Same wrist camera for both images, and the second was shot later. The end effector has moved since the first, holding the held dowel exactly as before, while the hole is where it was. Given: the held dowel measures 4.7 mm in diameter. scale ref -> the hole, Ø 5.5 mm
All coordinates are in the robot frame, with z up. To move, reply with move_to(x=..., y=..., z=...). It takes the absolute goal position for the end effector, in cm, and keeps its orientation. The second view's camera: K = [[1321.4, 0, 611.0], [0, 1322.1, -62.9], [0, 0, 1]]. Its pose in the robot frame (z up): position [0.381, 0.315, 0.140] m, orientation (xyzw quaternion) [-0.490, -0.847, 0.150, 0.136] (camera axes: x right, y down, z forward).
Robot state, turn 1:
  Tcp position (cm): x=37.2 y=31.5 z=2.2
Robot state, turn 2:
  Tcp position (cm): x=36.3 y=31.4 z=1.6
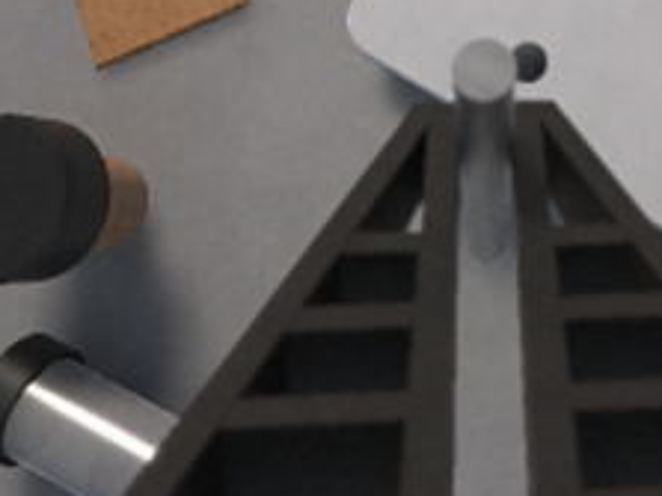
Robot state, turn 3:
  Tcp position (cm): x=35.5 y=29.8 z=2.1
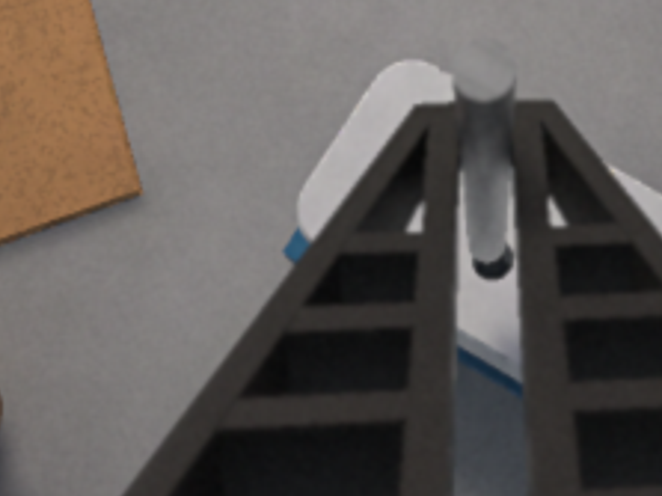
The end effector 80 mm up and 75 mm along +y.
move_to(x=35.5, y=37.3, z=10.1)
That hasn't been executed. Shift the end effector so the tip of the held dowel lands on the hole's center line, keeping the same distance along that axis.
move_to(x=35.5, y=29.9, z=2.1)
